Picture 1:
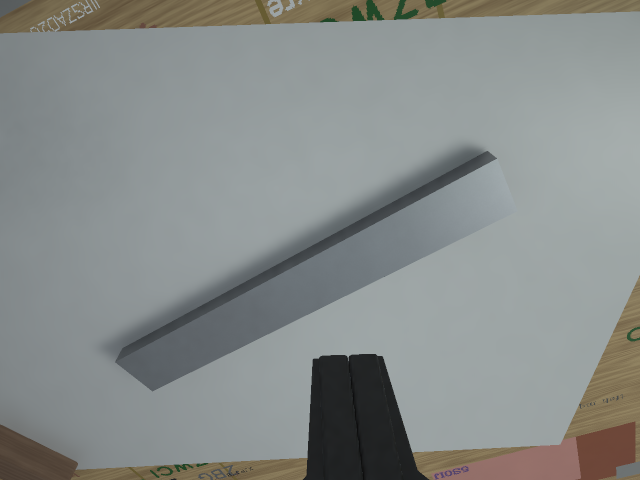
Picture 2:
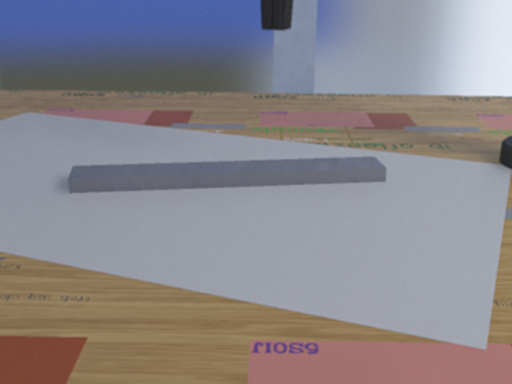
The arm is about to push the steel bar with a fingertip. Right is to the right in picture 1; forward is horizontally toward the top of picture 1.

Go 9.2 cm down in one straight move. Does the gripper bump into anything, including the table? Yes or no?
No
